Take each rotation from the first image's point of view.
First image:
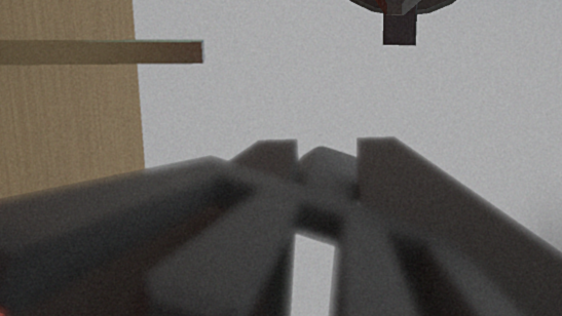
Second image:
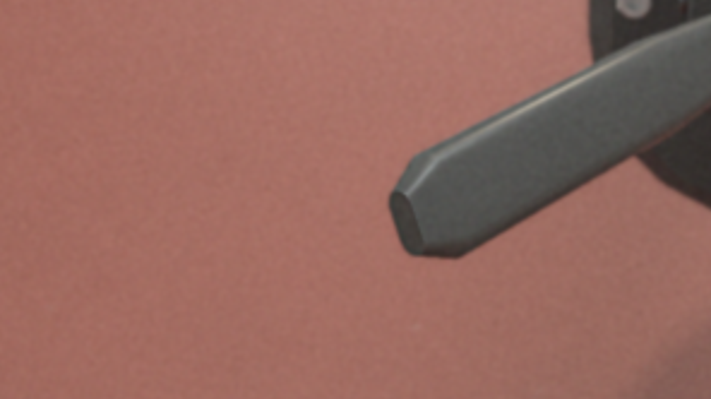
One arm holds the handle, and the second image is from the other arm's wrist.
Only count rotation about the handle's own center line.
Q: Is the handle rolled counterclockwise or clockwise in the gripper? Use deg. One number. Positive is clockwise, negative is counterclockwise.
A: +20

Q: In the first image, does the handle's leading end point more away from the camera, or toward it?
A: Away

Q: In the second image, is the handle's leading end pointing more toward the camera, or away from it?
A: Toward

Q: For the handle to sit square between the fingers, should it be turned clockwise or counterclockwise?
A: Counterclockwise
